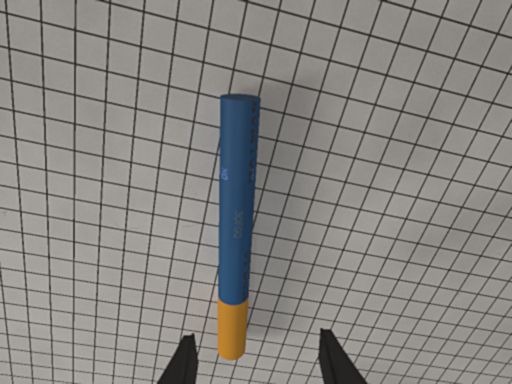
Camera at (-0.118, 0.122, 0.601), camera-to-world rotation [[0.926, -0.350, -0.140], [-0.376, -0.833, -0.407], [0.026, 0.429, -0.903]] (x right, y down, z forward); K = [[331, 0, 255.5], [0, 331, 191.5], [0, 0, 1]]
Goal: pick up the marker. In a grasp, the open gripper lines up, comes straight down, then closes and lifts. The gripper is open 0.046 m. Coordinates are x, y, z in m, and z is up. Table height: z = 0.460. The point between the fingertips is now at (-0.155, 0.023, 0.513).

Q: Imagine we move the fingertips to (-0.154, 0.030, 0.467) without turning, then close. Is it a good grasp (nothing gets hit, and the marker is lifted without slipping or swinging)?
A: Yes
